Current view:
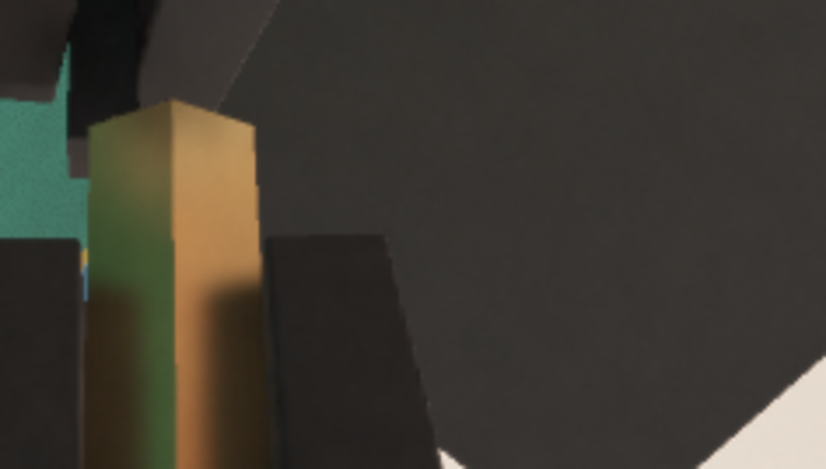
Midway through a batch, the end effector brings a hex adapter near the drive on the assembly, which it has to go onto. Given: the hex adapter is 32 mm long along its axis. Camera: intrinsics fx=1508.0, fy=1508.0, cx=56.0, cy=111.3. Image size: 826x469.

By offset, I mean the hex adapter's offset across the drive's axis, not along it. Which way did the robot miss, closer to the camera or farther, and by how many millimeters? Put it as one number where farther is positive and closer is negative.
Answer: -3.4 mm

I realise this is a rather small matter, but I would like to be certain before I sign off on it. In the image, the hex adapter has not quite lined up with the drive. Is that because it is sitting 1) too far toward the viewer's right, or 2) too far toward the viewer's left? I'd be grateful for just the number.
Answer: 1

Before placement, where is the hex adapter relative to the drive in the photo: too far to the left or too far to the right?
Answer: It's too far to the right.
